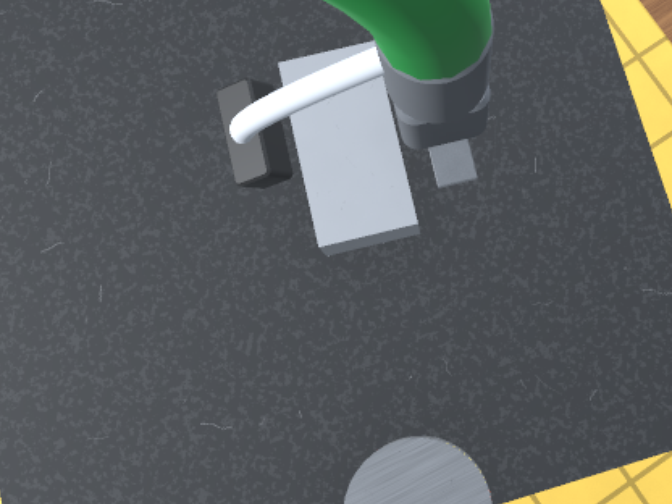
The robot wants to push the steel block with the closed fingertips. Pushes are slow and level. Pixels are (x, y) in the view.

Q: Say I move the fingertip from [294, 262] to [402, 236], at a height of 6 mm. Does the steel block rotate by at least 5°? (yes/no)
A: yes
